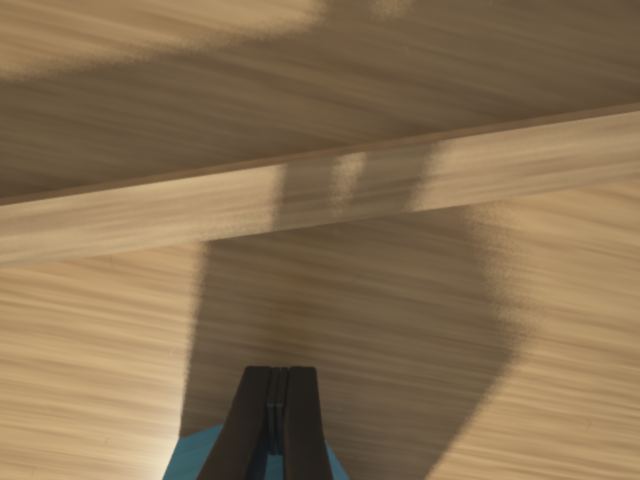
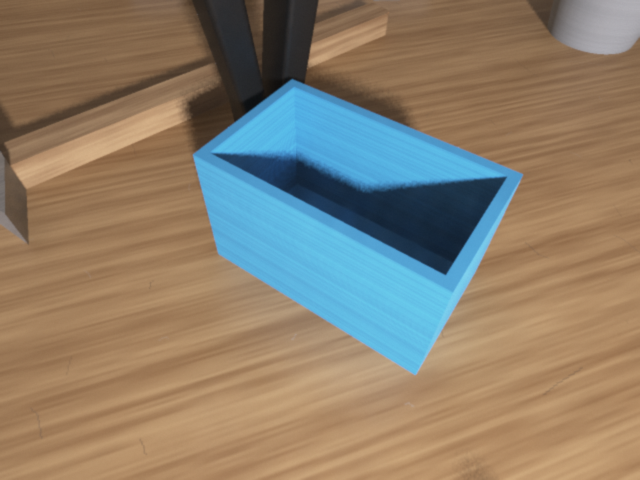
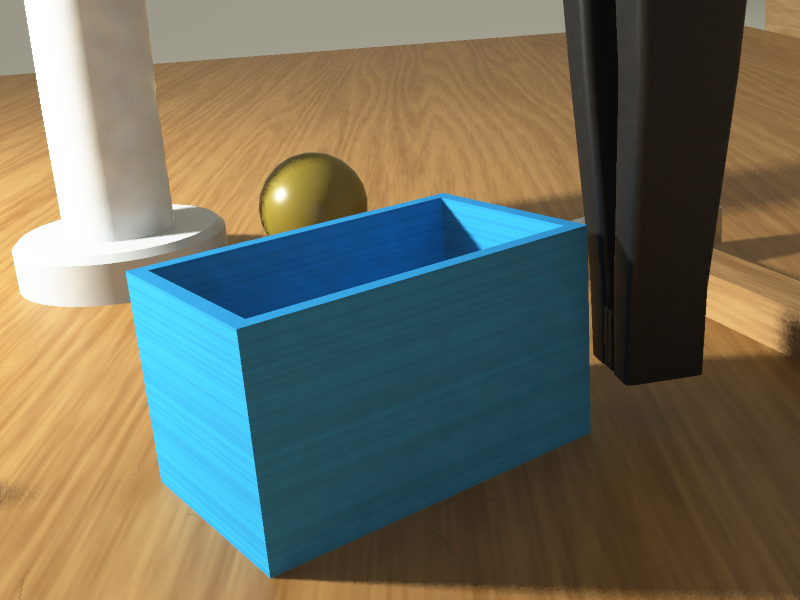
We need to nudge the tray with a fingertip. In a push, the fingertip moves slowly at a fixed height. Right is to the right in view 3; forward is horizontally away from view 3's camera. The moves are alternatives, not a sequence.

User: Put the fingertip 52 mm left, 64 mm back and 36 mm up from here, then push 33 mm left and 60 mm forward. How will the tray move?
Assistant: It slides, and turns clockwise by about 30° (seen from above).

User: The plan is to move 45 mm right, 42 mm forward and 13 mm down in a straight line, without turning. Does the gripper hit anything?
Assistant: Yes.

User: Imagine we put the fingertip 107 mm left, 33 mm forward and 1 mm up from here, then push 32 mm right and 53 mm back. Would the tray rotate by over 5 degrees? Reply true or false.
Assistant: true

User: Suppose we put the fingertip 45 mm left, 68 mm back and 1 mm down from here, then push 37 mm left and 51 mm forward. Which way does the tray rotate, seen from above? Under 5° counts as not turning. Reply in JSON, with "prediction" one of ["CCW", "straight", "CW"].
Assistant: {"prediction": "CW"}

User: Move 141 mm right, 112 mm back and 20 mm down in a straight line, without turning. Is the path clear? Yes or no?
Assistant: No

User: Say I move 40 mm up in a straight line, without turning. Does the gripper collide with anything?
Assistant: No

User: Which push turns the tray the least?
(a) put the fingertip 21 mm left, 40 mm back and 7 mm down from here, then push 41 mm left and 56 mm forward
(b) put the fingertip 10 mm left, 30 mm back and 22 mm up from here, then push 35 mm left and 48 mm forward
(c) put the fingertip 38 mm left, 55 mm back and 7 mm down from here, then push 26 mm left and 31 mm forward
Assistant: (c)
